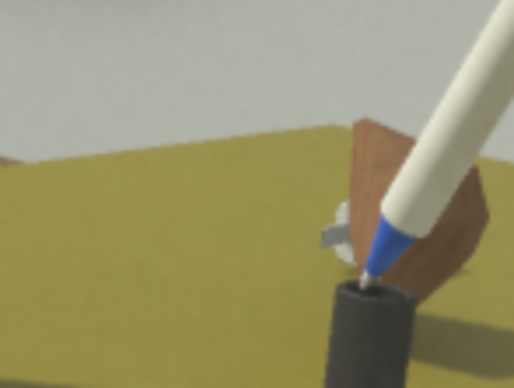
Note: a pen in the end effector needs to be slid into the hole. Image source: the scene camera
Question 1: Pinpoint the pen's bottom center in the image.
(361, 289)
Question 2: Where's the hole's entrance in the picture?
(377, 290)
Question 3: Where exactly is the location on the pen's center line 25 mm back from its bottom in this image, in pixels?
(423, 187)
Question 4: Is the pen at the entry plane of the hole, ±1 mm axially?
yes
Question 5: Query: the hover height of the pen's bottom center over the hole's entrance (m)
0.000 m
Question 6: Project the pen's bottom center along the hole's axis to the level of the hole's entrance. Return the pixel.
(361, 291)
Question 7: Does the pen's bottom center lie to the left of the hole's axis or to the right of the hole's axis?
left
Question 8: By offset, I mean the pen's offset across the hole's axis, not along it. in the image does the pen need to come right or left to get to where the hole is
right
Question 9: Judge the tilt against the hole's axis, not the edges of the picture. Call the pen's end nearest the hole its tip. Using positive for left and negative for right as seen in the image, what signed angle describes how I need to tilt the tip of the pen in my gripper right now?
-20°
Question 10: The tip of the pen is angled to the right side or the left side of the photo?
It is angled to the left side.
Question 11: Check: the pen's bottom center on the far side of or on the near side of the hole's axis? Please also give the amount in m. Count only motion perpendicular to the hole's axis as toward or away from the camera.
Can't tell exactly from this view: somewhere between 0.005 m to the near side and 0.007 m to the far side. I'd look again from closer, or from another side.
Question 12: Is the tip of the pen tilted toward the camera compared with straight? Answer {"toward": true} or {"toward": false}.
{"toward": false}
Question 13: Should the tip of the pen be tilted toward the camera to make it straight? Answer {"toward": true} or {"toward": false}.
{"toward": true}
